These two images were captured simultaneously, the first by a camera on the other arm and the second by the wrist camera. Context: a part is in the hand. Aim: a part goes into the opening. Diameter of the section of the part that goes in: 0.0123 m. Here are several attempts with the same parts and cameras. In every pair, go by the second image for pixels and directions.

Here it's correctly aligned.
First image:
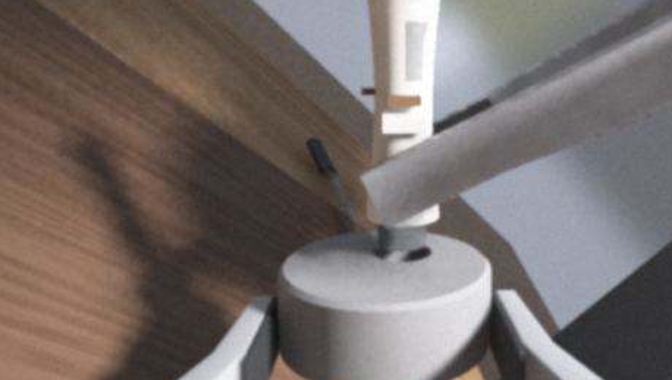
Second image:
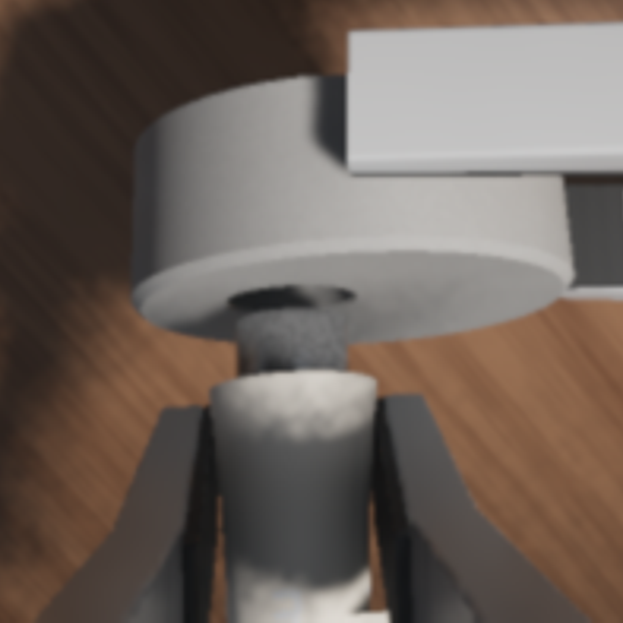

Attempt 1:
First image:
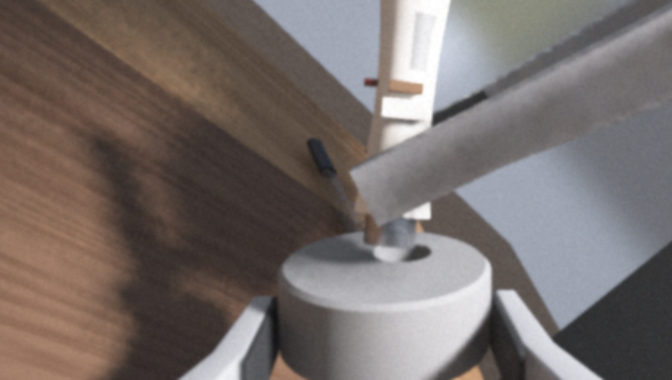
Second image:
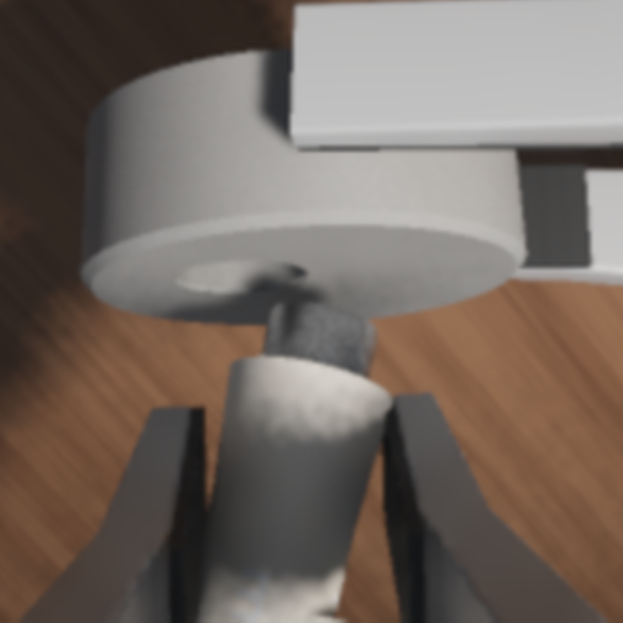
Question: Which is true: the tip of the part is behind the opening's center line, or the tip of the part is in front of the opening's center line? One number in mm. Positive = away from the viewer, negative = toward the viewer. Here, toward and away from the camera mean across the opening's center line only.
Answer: 2.6
